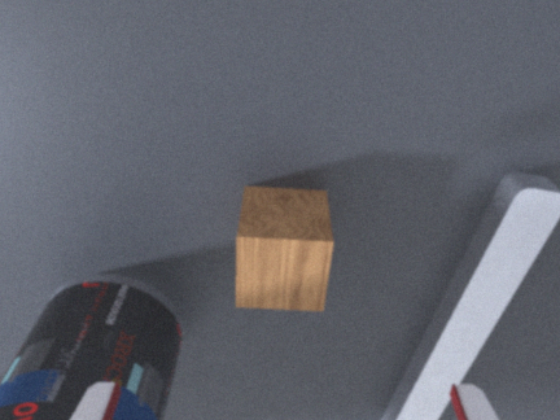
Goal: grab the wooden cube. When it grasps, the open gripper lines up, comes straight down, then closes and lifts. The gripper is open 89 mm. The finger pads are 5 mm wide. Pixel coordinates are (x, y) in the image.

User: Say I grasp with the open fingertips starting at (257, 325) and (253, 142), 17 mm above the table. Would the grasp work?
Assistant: Yes
